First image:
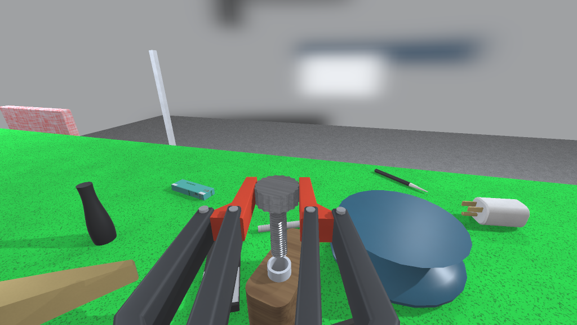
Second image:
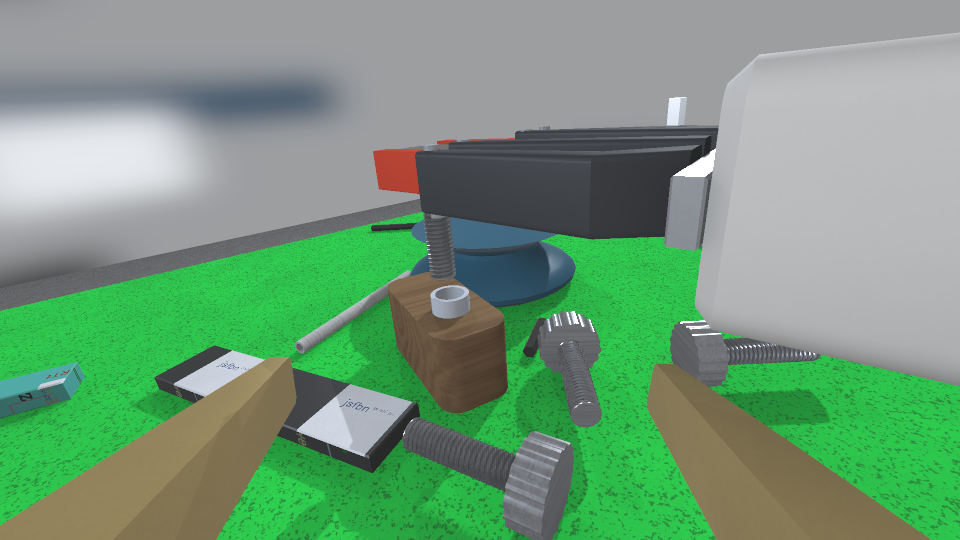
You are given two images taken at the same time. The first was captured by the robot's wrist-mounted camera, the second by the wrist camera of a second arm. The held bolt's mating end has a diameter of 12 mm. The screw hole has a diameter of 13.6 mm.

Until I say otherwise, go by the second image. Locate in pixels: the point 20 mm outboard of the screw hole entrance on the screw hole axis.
(445, 251)
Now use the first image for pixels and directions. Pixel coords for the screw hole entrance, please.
(279, 263)
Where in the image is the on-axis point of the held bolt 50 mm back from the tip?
(277, 193)
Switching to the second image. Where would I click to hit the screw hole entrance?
(449, 293)
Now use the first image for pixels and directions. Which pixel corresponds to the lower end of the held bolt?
(279, 252)
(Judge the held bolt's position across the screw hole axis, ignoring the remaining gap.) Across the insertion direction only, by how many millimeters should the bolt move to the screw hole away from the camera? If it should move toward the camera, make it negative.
-3 mm
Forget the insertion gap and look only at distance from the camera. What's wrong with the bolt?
Too far from the camera.
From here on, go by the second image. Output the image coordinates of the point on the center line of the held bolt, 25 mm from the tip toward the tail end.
(437, 222)
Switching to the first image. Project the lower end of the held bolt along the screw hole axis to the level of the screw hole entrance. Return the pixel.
(279, 260)
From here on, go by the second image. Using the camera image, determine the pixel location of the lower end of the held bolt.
(443, 275)
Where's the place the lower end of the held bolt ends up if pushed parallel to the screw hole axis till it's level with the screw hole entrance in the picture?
(445, 291)
